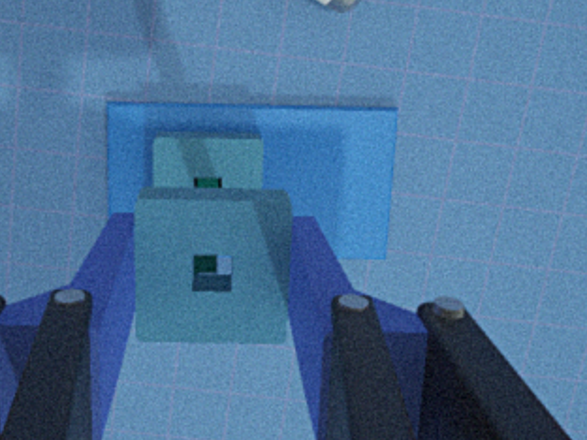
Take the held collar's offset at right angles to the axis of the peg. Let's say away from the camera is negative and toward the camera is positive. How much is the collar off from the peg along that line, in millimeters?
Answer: +2 mm

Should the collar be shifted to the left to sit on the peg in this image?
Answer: Yes

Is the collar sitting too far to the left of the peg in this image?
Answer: No
